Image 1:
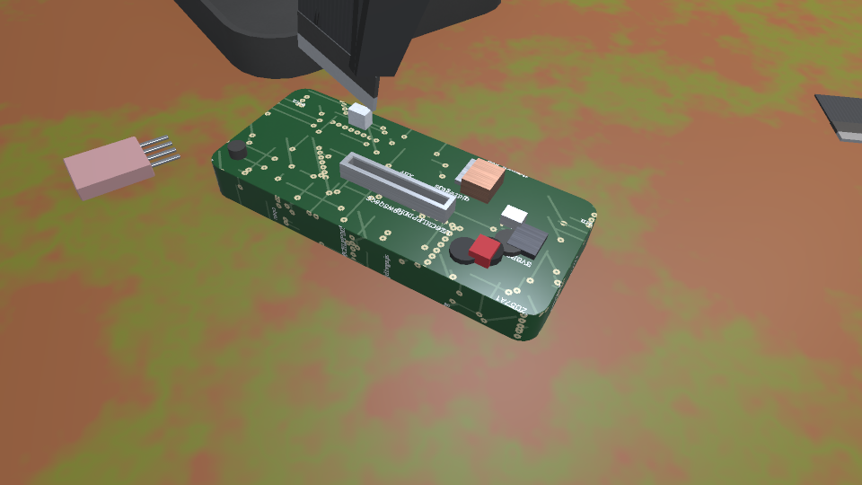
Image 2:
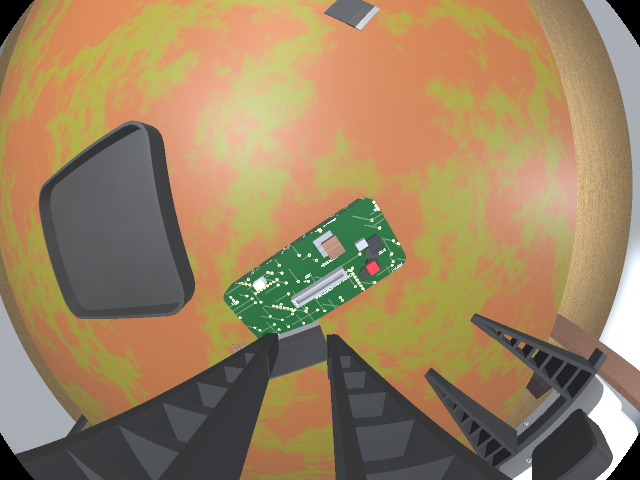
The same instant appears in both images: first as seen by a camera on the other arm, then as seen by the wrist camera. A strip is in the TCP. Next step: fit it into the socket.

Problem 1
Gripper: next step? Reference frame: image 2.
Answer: Tilt the strip's back end 8° to the left and 3° away from the viewer, pivoting on its leading end. Turn it 16° anticlockwise, as seen from its back end. Shift the strip 14 mm to the right and 10 mm toward the viewer. Then push it straight in.
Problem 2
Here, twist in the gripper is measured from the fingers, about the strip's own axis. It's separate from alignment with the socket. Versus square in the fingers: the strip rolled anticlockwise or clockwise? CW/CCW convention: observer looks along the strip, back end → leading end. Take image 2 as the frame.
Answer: anticlockwise
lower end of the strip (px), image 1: (335, 77)
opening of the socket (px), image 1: (396, 179)
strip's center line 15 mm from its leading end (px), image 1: (338, 23)
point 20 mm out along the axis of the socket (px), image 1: (397, 117)
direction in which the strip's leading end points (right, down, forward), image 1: [-0.16, 0.58, 0.80]
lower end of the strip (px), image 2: (289, 332)
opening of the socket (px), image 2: (319, 289)
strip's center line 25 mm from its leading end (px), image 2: (294, 368)
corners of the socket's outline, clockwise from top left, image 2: (295, 301), (341, 272), (344, 276), (297, 305)
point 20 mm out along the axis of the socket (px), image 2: (321, 308)
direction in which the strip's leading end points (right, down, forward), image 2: [-0.19, -0.17, 0.97]
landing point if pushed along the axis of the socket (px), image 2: (292, 305)
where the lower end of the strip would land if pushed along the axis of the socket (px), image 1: (341, 155)
